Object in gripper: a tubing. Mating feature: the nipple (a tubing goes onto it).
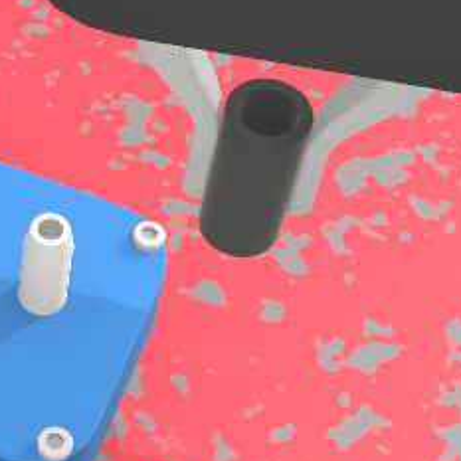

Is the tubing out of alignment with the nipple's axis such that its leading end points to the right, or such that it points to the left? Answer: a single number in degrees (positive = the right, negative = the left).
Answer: 0.0

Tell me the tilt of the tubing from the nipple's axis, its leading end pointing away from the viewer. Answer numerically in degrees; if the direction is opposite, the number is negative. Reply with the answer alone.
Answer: 0.0

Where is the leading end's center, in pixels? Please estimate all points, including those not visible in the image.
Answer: (238, 224)

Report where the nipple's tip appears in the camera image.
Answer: (50, 229)

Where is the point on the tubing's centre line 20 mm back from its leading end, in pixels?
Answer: (258, 152)

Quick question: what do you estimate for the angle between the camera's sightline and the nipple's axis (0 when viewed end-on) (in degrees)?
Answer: 35.1

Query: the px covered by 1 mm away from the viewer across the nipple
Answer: 4.7

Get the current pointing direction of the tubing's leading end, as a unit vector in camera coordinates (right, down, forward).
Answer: [-0.04, 0.58, 0.81]

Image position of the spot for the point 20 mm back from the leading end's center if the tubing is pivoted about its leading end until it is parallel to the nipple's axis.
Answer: (258, 152)

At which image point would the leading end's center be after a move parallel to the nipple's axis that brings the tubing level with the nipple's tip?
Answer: (230, 252)

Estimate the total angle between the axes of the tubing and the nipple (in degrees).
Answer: 0.0
